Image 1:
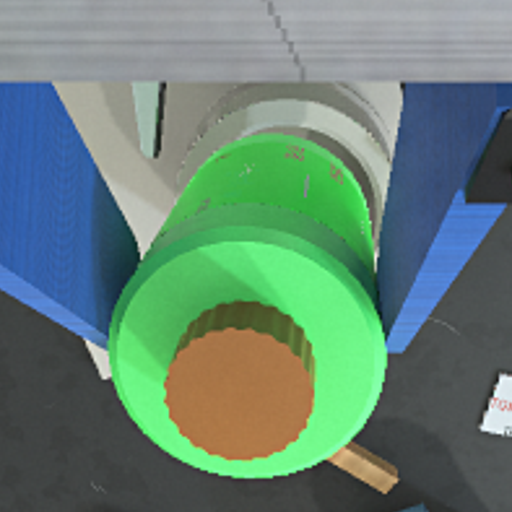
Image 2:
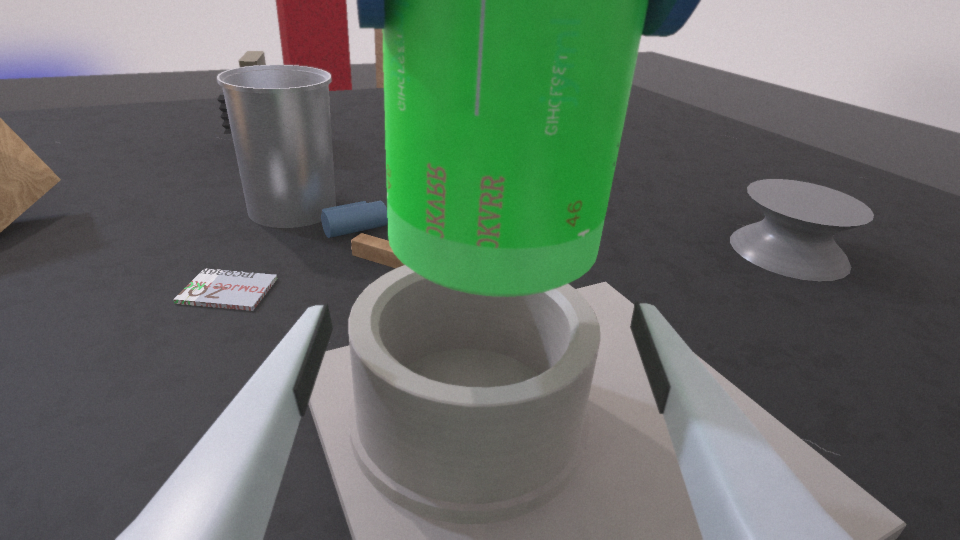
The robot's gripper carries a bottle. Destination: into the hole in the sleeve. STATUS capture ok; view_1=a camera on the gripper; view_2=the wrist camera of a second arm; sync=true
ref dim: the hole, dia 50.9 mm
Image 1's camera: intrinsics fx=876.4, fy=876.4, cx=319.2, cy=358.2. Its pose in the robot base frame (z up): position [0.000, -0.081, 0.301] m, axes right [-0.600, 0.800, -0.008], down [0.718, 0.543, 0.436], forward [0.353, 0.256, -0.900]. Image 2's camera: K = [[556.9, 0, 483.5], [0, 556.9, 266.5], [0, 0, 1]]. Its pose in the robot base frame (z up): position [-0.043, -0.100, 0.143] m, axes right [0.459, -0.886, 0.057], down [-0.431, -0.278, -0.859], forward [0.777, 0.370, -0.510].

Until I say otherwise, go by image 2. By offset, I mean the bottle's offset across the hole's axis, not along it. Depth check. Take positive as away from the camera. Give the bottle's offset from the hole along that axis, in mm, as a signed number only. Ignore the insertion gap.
-3.9

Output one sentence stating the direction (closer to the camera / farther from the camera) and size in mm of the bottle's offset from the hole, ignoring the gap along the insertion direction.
The bottle is 3.9 mm closer to the camera.

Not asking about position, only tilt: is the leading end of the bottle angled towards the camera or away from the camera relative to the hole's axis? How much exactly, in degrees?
away, 0.6°

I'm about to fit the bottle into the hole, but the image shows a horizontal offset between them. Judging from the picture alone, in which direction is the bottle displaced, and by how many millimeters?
Right, 3.1 mm.

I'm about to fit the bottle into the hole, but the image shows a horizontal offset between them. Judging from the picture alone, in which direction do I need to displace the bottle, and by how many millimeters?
Left, 3.1 mm.
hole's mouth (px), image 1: [287, 217]
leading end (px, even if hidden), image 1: [275, 227]
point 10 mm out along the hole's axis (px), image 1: [286, 227]
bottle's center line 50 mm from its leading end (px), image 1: [260, 297]
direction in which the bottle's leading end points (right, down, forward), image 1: [0.02, -0.43, 0.90]
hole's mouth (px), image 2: [475, 315]
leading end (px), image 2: [492, 243]
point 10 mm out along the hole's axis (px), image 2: [477, 283]
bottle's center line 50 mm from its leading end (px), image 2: [512, 14]
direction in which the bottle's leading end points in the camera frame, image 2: [-0.07, 0.85, 0.52]
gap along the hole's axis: 24.1 mm
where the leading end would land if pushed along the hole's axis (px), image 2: [486, 324]
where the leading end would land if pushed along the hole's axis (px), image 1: [279, 202]
